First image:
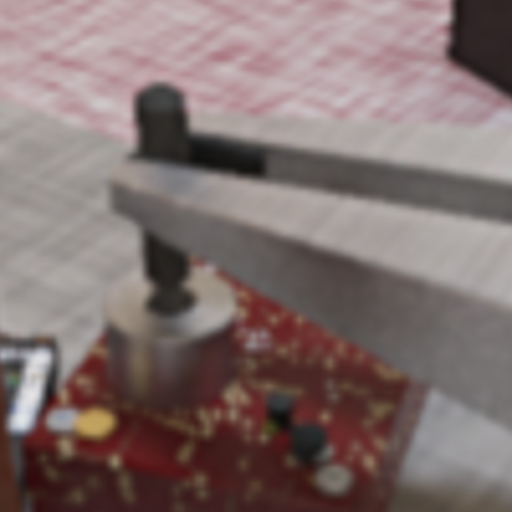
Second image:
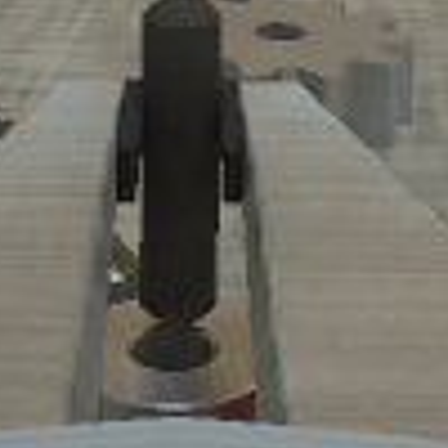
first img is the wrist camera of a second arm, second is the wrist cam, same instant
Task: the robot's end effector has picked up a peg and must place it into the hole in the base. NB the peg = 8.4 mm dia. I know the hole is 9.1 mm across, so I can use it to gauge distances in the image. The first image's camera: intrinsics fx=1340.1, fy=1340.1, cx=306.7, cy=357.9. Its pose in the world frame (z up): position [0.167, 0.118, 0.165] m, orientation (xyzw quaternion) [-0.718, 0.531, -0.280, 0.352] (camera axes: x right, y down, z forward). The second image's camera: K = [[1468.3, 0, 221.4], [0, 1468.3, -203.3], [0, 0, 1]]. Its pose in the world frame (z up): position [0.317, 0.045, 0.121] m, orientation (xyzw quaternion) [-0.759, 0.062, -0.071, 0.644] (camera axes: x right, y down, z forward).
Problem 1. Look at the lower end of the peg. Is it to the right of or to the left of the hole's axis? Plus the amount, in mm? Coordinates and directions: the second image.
0 mm
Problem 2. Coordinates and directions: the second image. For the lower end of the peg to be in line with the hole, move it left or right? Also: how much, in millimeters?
0 mm
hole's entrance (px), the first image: (170, 300)
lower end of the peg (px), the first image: (168, 280)
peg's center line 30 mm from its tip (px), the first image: (161, 118)
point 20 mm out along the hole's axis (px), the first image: (166, 196)
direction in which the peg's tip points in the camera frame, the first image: [-0.03, 0.80, 0.60]
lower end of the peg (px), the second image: (178, 313)
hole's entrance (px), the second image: (172, 346)
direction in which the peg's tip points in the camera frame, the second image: [-0.02, 0.99, 0.16]
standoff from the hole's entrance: 4 mm
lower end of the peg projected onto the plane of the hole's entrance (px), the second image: (177, 343)
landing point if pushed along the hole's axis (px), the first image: (169, 297)
